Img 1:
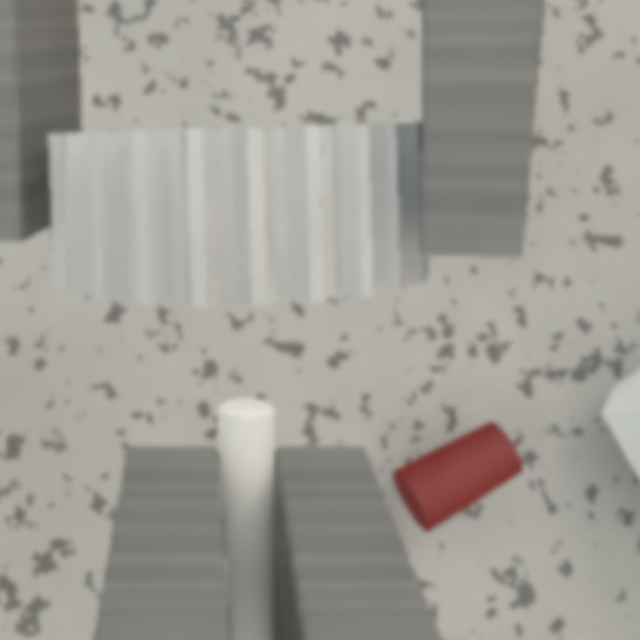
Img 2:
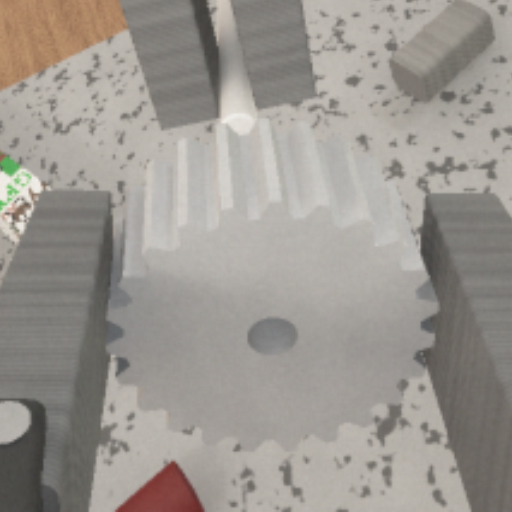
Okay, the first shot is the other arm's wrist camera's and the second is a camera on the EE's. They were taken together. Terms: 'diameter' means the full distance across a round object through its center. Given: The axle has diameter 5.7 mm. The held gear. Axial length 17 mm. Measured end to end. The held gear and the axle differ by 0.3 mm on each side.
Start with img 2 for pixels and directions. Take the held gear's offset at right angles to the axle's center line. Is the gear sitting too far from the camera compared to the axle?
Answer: Yes
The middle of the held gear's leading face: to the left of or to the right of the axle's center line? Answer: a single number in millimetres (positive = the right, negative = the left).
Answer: 2.1
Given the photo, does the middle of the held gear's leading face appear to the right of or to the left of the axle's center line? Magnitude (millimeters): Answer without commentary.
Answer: 2.1 mm right
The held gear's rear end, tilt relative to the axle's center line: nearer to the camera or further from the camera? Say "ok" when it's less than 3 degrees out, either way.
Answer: ok
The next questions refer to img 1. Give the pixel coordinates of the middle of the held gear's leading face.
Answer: (238, 277)
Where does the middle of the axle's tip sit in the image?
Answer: (246, 404)
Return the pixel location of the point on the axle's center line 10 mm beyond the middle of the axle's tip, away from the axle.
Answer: (247, 307)
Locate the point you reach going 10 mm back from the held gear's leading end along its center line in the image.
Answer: (236, 187)
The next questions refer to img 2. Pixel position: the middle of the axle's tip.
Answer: (238, 131)
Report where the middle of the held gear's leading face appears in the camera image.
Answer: (260, 242)
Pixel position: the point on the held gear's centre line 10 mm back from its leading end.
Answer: (267, 295)
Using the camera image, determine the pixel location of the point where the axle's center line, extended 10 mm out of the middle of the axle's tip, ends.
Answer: (241, 173)
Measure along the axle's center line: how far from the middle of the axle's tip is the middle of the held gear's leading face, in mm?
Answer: 11.5 mm
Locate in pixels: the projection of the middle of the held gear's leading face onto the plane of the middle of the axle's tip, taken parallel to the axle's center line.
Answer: (256, 189)
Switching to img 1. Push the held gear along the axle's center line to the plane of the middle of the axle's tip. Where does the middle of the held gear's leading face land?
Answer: (238, 378)
